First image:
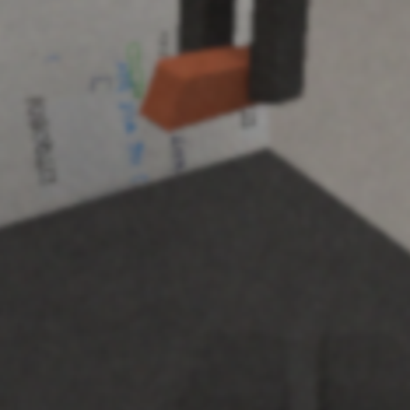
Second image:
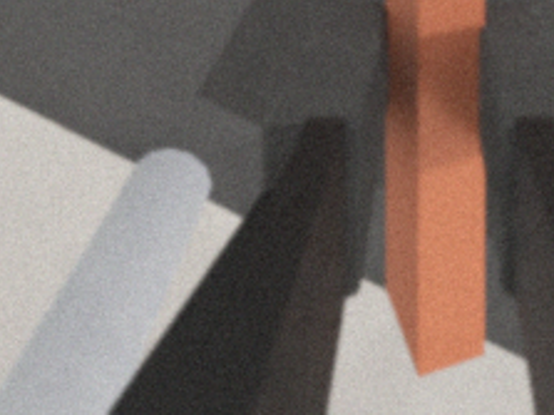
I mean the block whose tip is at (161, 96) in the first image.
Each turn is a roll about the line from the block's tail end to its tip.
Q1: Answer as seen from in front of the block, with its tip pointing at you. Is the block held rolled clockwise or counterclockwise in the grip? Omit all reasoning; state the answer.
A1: Clockwise
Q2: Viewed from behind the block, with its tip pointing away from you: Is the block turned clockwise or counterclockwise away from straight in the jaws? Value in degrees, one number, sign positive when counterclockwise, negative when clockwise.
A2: 20
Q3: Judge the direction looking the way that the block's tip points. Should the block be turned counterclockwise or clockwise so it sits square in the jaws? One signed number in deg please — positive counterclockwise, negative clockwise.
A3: -20
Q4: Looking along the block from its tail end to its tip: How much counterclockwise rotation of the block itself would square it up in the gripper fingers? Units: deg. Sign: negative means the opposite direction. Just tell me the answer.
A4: -20
